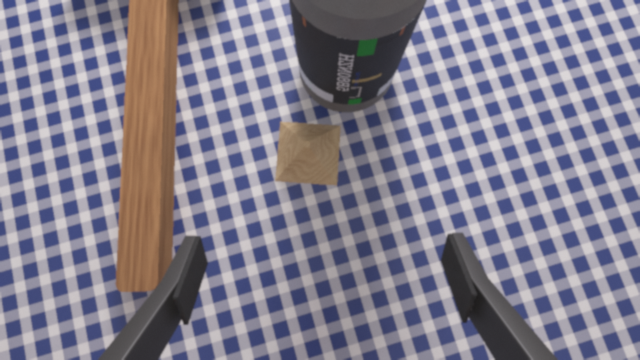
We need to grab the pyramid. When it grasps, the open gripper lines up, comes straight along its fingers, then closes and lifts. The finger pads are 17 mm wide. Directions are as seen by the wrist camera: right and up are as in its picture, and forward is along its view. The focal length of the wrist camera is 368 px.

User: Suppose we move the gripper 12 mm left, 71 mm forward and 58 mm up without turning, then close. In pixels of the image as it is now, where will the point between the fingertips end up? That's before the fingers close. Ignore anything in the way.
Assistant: (303, 136)

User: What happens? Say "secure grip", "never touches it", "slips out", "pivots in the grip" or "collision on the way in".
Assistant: slips out

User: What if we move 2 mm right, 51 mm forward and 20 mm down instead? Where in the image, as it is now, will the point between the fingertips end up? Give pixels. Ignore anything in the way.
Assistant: (325, 267)

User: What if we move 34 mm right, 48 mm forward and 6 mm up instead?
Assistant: (383, 222)

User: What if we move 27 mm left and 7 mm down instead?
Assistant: (263, 264)

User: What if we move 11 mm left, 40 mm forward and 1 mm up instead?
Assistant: (303, 232)

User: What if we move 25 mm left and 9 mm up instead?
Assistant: (268, 227)

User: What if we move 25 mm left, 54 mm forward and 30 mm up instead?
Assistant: (280, 179)
